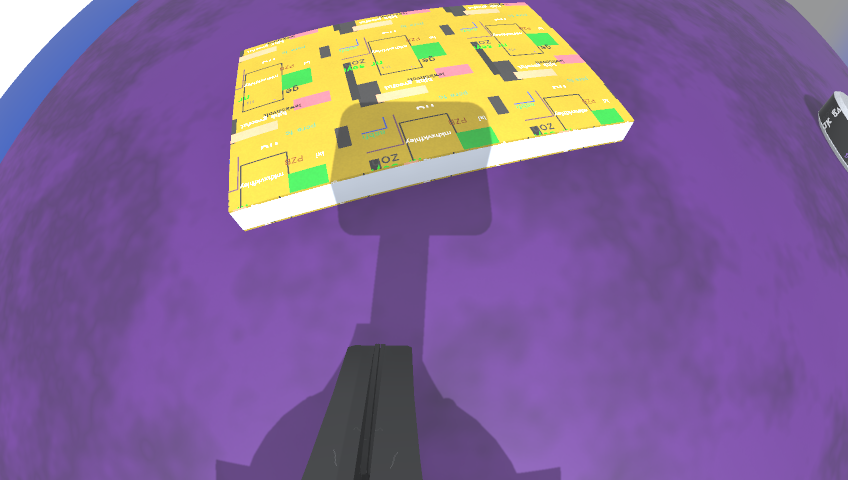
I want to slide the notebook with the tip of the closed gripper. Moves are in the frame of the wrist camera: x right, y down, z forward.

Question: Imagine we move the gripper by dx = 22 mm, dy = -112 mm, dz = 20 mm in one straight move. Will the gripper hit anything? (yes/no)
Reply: no

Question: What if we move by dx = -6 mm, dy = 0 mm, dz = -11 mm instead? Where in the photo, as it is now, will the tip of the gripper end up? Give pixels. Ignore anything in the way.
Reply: (349, 367)

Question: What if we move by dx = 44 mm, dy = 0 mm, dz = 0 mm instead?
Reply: (552, 349)

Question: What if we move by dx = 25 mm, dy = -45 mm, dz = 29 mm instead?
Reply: (469, 187)
